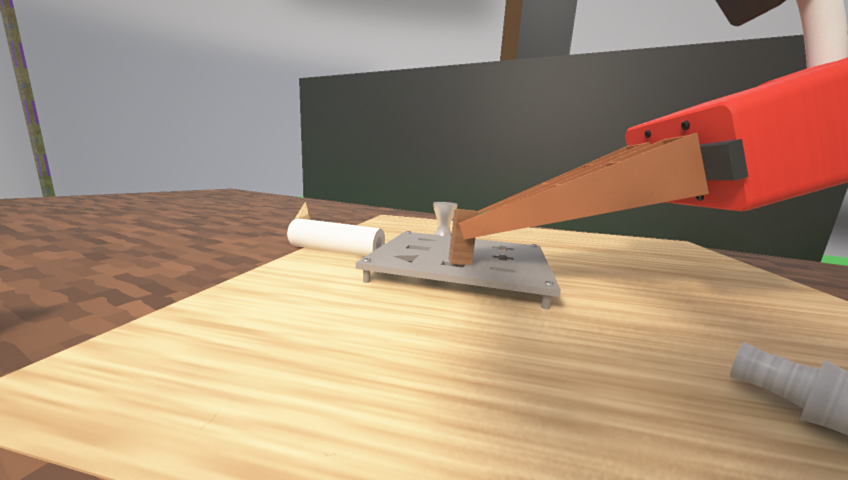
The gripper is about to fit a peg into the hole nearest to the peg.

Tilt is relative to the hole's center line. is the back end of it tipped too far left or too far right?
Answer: right
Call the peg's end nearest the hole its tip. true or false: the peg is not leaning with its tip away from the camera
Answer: true
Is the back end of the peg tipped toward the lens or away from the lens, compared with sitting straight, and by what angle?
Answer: Away from the lens, 5°
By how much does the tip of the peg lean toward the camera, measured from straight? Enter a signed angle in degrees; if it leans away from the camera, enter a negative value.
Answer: 5°
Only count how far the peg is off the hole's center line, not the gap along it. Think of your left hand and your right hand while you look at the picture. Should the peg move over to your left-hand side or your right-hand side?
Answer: It should move over to the left-hand side.
